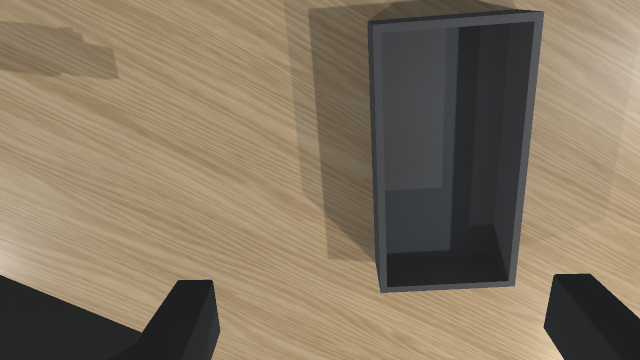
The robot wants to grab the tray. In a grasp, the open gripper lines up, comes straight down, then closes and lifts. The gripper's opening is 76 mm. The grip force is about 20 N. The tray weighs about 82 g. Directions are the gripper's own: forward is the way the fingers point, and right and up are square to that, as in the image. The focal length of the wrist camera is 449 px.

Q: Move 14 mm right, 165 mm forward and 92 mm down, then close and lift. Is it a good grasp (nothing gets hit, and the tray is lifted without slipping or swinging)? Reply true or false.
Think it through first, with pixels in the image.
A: Open fingertips: (313, 259) and (431, 257)
Their height above the table: 8 mm
Way in: a finger hits the tray at (439, 289).
Answer: false
